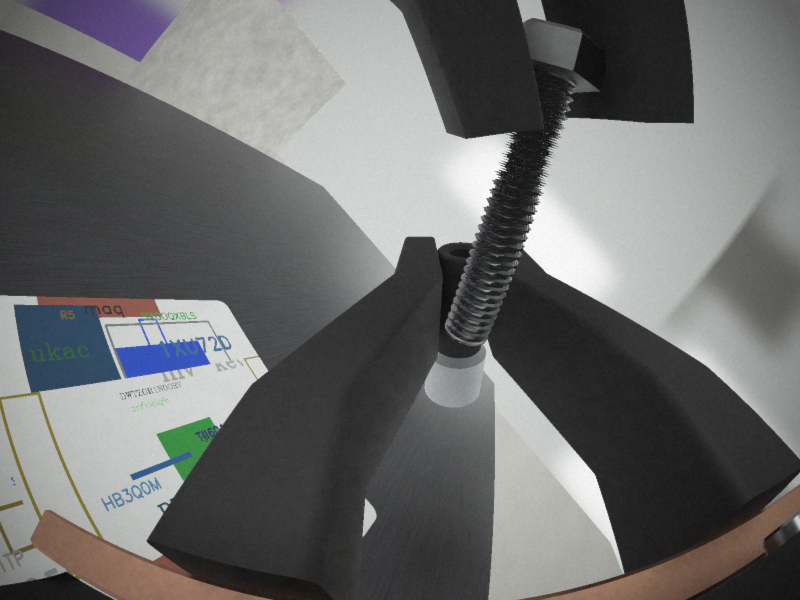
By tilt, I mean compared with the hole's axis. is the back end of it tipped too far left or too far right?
right
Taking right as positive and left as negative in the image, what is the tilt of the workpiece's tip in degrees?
-13°
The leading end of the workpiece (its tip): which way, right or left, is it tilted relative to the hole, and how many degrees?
Left, 13°
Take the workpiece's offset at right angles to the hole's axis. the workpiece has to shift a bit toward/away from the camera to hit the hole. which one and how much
away, 32.1 mm
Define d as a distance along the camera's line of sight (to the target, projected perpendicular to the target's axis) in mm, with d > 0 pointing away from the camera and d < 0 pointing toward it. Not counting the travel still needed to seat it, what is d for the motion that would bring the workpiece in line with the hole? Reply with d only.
32.1
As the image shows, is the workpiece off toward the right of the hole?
Yes
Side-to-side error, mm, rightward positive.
1.2 mm
